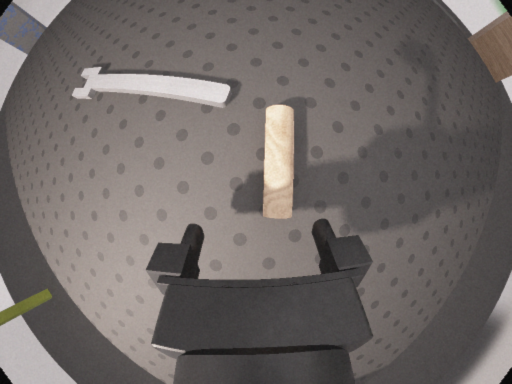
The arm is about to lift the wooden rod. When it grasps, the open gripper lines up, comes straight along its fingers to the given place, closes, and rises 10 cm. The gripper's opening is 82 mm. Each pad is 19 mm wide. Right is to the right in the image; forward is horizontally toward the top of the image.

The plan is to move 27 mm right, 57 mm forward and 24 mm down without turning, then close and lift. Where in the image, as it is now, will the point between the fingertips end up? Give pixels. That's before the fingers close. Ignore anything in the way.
(288, 158)

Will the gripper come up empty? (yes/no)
no
